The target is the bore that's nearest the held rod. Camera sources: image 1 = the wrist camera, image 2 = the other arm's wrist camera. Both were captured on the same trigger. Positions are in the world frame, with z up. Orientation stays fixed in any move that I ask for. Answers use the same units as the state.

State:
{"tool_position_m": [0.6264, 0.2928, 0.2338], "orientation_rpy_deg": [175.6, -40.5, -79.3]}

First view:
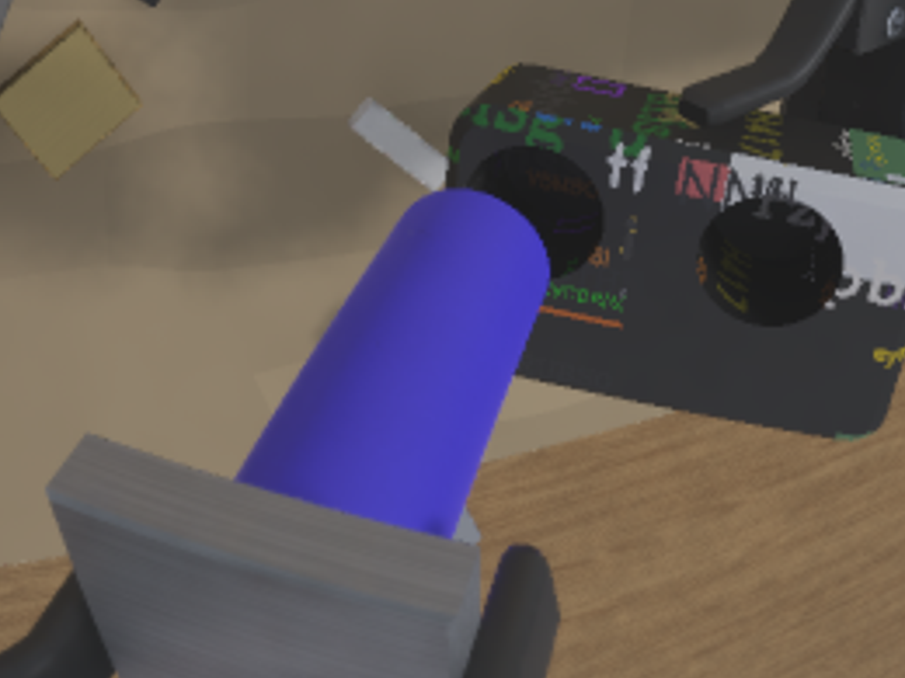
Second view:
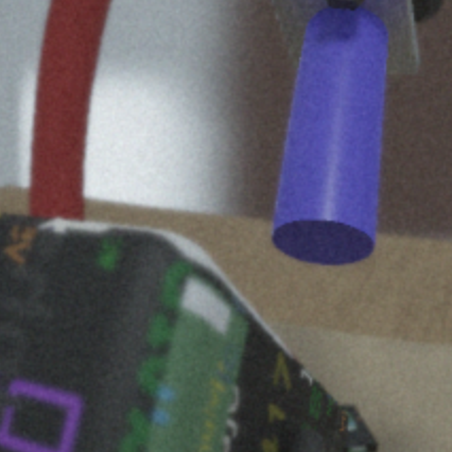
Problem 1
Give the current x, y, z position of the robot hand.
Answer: [0.6264, 0.2928, 0.2338]
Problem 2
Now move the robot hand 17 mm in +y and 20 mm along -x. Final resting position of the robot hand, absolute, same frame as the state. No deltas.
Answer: [0.6064, 0.3098, 0.2338]
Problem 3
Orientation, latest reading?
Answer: [175.6, -40.5, -79.3]
